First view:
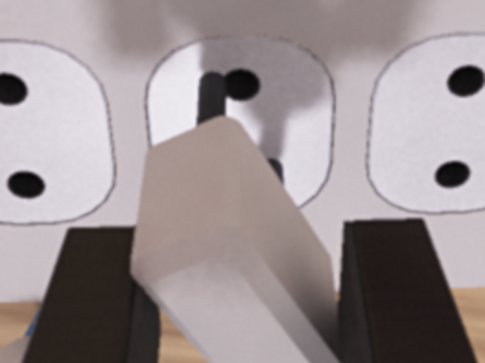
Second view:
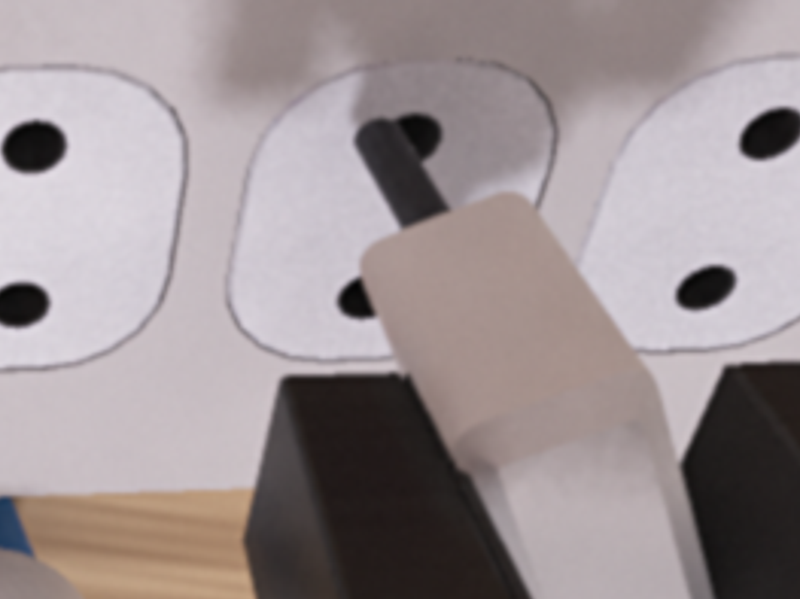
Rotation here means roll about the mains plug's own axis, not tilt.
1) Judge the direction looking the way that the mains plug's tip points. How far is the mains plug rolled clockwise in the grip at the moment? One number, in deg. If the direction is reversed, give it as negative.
-27
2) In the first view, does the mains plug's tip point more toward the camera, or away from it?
Away
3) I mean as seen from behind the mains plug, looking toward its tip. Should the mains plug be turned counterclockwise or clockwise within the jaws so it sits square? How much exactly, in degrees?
Clockwise, 27°
